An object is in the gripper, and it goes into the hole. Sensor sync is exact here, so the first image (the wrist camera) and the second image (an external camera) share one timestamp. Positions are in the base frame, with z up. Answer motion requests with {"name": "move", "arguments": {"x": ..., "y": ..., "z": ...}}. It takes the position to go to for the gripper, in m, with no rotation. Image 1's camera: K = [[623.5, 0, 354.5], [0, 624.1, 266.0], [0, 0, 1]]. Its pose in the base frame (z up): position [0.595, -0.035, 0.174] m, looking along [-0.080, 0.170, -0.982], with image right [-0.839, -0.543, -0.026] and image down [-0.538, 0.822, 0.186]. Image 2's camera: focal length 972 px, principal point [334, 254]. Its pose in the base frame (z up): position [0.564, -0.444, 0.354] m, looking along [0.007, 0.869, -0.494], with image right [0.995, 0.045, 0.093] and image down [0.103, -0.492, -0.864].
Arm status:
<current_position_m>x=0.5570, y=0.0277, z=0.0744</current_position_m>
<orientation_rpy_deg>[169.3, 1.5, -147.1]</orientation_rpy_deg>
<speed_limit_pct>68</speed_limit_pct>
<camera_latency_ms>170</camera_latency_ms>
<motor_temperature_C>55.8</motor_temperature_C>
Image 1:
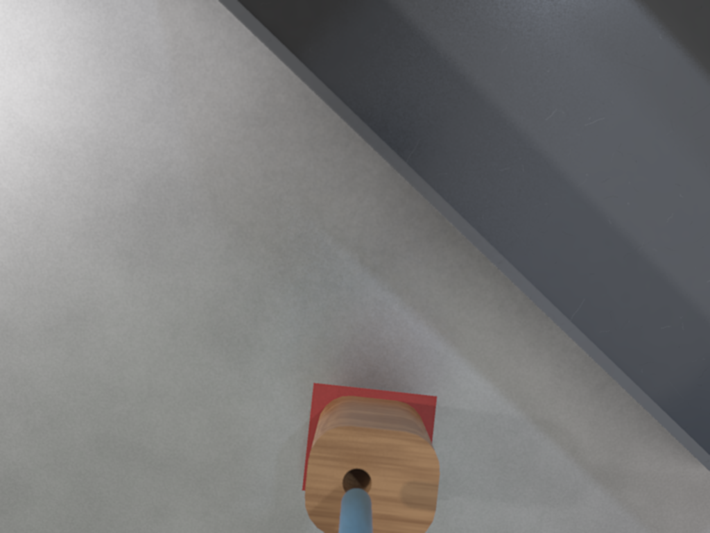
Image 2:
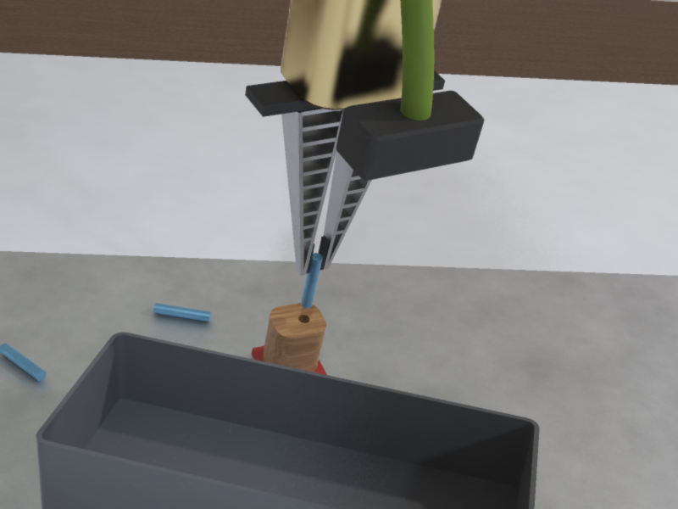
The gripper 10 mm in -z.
{"name": "move", "arguments": {"x": 0.5570, "y": 0.0277, "z": 0.0644}}
